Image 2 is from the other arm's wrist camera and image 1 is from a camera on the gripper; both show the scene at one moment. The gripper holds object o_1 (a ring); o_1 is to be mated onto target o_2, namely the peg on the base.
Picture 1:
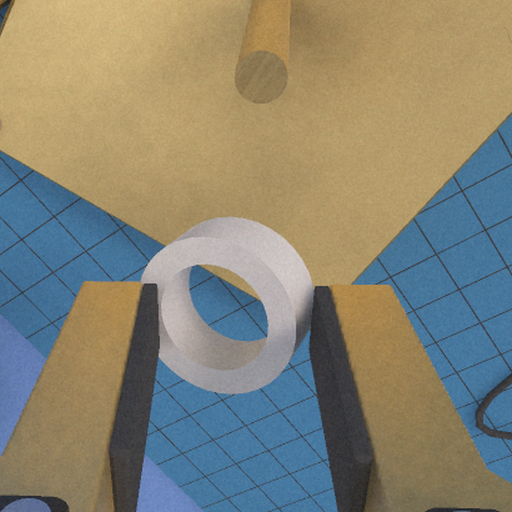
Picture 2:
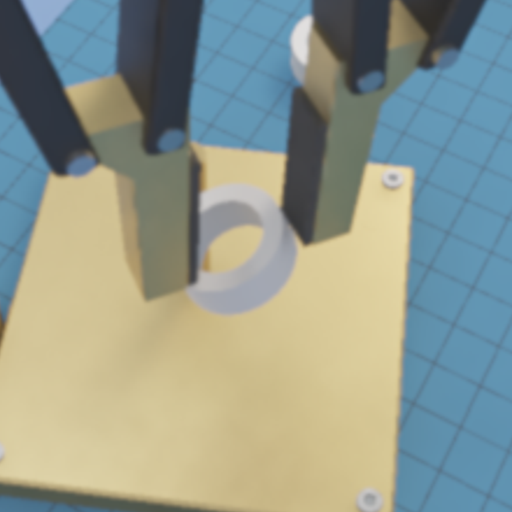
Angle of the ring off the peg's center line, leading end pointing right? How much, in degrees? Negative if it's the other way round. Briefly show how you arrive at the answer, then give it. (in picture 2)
Leading end at [240, 261]
10 mm back along its center line: [222, 234]
If it were straight, that would be at [239, 233]
The difference has a component of 17.5 px left
At about 5.19 px/mm, that's 17.5 / 5.19 = 3.4 mm
Its tail end leans asin(3.4 / 10) = 20° that way, so its leading end points right
So: 20

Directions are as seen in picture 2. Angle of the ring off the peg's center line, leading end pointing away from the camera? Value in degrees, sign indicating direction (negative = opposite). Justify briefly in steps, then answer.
Leading end at [240, 261]
10 mm back along its center line: [222, 234]
If it were straight, that would be at [239, 233]
The difference has a component of 1.5 px away from the camera
At about 4.4 px/mm, that's 1.5 / 4.4 = 0.3 mm
Its tail end leans asin(0.3 / 10) = 2° that way, so its leading end points toward the camera
So: -2

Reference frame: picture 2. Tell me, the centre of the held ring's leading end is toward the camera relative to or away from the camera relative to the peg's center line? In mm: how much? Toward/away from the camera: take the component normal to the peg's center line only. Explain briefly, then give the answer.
Picture 2: leading end at [240, 261], peg at [190, 154]
Picture 1: leading end at [237, 292], peg at [261, 77]
Let g be the gap along the axis, d the offset away from picture 2's camera, and s the offset to the right in picture 2
s ≈ 9.6 mm
In picture 2 it looks -21.7 mm out along the axis: 0.59 g + 0.8 d - 0.02 s = -21.7
In picture 1 it looks 31.2 mm out along the axis: 0.3 g - 0.92 d + 0.27 s = 31.2
Solving: g = 4.0 mm, d = -29.8 mm
So: Toward, 29.8 mm

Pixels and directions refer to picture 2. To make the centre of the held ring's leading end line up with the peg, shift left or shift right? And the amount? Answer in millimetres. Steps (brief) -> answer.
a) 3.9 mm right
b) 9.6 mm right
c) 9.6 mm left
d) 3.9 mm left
Leading end at [240, 261], peg at [190, 154]
Gap along the axis ≈ 4.4 mm
Pushed straight on, it lands at [240, 272]
Its miss has a component of 46.0 px right
Scale that way ≈ 4.79 px/mm
Offset = 46.0 / 4.79 = 9.6 mm
So: c

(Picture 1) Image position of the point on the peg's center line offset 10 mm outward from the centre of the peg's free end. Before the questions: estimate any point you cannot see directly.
[257, 103]

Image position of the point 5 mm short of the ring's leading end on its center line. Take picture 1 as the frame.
[225, 306]

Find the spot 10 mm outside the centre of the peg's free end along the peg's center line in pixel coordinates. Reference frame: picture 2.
[188, 126]

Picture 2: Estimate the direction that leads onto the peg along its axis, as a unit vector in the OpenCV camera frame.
[-0.01, 0.63, 0.78]

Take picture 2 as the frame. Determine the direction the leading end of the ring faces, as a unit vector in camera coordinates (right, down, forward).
[0.33, 0.61, 0.72]

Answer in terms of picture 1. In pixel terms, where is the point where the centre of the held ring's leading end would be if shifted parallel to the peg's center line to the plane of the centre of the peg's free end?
[239, 277]
